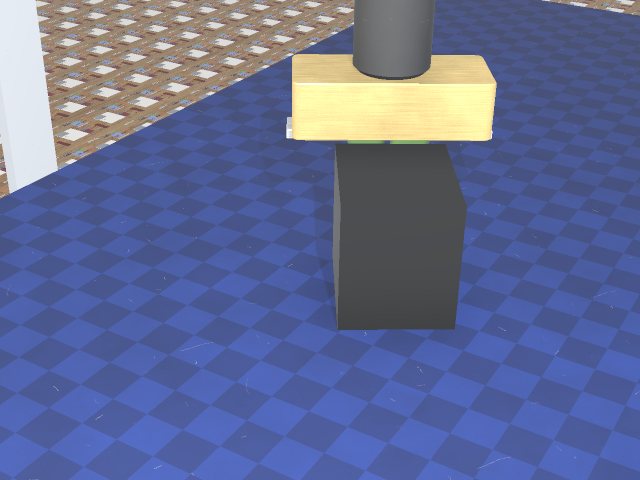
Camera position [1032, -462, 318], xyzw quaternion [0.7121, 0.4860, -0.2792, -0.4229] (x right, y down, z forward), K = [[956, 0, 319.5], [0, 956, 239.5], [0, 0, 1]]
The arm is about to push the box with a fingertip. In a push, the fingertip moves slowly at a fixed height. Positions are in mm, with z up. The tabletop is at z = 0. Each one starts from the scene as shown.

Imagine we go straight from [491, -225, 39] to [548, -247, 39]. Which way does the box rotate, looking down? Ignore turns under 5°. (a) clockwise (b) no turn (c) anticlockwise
c

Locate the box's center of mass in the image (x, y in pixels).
[393, 233]

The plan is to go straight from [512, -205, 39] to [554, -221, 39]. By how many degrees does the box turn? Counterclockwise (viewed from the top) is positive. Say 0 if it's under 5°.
0

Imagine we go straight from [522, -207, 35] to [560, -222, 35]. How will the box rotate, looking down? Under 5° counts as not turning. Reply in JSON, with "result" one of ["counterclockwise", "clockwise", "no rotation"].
{"result": "no rotation"}

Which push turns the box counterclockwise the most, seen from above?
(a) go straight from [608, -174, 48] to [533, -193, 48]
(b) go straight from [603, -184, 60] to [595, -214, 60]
(a)

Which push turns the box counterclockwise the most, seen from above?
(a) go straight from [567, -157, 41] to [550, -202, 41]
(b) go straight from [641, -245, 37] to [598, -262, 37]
(a)
